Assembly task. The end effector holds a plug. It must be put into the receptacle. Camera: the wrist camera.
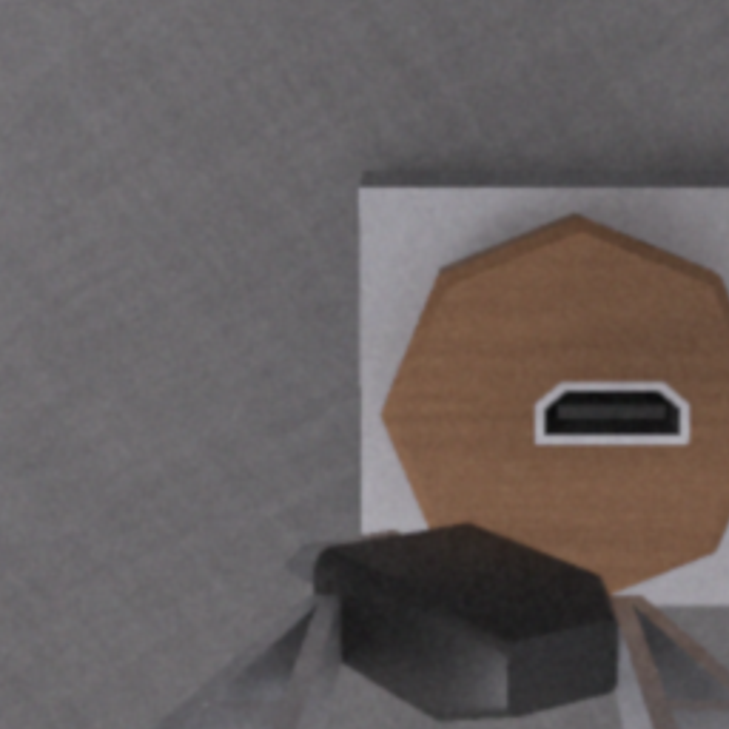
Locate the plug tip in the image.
(347, 559)

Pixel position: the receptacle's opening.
(612, 413)

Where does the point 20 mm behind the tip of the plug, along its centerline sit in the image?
(466, 618)

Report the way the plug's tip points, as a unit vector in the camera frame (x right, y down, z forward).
[-0.56, -0.11, 0.82]

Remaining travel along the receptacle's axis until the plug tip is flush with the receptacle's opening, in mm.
Hard to tell from nearly end-on: roughly 11 to 29 mm. A side view would settle it.

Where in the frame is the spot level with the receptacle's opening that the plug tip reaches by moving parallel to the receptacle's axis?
(362, 507)

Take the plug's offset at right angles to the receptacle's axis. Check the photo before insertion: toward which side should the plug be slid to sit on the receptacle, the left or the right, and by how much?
The right, 26.2 mm

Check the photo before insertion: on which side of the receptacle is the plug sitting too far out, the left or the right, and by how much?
The left, 26.2 mm

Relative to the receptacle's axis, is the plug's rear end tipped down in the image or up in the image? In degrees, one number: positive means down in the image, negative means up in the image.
+1

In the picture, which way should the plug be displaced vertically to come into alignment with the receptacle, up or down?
Up

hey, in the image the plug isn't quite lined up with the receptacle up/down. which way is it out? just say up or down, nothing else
down
